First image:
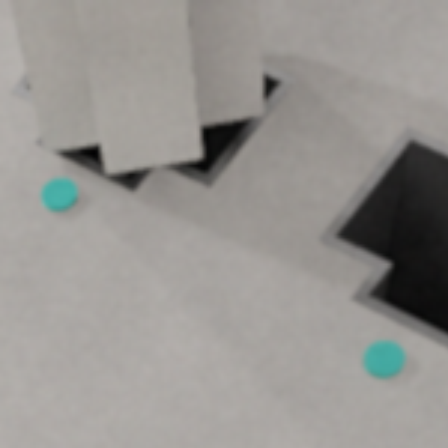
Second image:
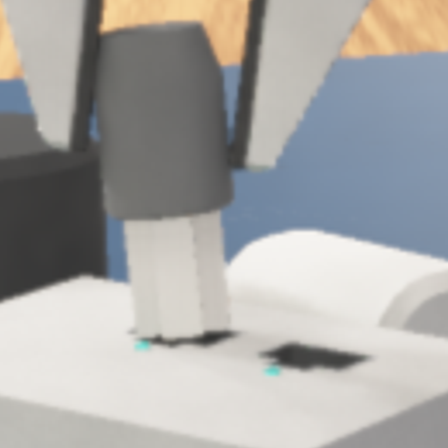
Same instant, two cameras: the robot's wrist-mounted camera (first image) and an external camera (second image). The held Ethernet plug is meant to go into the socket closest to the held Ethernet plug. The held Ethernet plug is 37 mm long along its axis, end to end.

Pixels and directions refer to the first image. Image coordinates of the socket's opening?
(151, 85)

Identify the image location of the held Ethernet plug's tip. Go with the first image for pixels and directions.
(150, 90)

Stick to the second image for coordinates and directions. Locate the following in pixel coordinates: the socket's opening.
(184, 332)

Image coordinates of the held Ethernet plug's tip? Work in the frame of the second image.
(183, 328)

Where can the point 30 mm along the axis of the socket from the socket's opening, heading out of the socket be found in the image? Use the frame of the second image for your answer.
(180, 91)

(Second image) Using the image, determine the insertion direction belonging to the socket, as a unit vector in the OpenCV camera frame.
[0.03, 0.94, 0.35]

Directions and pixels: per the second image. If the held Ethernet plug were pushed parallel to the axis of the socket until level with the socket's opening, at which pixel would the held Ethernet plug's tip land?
(184, 335)

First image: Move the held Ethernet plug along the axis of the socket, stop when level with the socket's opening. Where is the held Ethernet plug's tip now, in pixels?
(150, 100)

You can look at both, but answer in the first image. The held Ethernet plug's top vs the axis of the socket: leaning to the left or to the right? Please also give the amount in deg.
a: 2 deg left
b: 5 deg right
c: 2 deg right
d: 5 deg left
d

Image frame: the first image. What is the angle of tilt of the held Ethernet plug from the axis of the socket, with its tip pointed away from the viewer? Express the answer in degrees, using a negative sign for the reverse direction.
-3

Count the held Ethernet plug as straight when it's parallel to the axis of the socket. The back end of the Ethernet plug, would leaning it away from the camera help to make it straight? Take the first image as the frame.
No

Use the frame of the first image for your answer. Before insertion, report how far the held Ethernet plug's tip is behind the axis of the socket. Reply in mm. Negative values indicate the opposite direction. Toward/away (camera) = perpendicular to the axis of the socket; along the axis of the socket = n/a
-1

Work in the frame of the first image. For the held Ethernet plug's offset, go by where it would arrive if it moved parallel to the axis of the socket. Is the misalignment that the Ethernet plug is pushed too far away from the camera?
No

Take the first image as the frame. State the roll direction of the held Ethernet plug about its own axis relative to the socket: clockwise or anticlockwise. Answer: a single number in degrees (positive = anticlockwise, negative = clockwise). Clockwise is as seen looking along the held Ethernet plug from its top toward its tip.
37

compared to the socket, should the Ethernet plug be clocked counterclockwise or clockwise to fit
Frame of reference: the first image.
clockwise

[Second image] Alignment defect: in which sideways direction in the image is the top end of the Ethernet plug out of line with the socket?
Left

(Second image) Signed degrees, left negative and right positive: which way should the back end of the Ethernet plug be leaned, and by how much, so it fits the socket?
+5°

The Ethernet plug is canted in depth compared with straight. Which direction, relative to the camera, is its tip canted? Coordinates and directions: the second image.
Toward the camera

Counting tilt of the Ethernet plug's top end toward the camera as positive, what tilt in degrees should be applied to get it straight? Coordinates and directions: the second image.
3°
